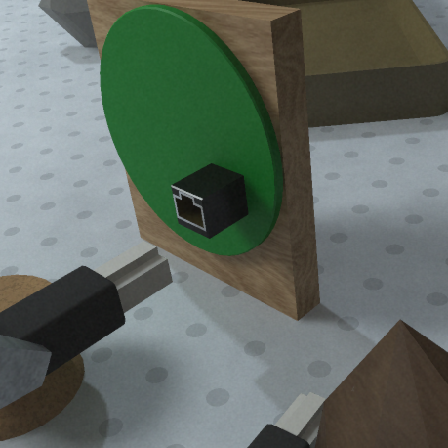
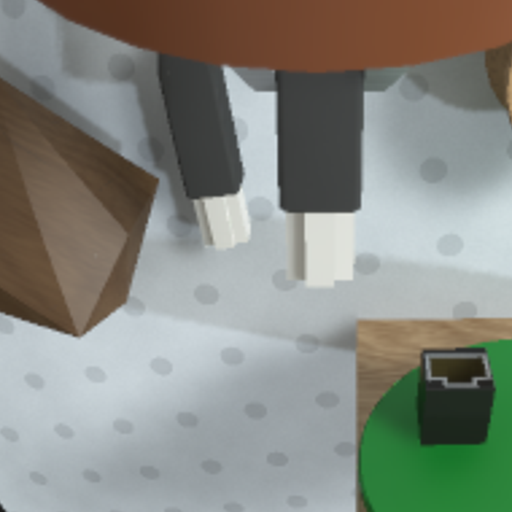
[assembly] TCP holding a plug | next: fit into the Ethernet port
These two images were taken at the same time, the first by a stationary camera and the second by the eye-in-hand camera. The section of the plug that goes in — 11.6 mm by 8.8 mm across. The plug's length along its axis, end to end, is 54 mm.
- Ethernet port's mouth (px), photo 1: [189, 212]
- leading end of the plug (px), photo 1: [155, 262]
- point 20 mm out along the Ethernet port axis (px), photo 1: [138, 241]
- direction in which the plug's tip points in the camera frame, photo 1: [0.70, -0.43, 0.57]
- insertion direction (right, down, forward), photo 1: [0.70, -0.43, 0.57]
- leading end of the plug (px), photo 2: [320, 270]
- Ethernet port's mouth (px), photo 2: [457, 367]
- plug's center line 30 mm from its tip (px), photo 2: [320, 115]
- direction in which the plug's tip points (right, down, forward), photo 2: [0.00, 0.95, 0.32]
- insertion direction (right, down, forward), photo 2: [0.00, 0.95, 0.32]
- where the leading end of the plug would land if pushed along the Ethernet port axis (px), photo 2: [320, 407]
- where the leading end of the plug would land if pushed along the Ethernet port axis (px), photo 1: [252, 202]
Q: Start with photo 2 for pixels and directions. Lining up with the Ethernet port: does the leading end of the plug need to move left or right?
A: right
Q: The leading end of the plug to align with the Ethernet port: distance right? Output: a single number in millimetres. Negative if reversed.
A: 28
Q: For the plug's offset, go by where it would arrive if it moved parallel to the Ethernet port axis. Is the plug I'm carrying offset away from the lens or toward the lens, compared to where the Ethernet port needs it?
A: It's offset toward the lens.
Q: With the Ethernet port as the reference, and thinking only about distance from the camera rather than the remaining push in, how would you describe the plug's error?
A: Closer to the camera than the target
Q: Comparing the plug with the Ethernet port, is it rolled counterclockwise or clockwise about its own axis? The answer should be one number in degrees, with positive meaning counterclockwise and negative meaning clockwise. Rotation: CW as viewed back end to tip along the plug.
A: 2
